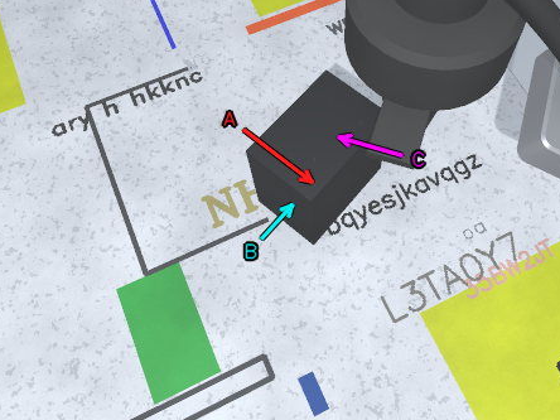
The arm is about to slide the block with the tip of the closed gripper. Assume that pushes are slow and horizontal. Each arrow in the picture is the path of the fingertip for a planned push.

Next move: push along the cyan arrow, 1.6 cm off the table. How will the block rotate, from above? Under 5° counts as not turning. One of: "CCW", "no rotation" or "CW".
no rotation
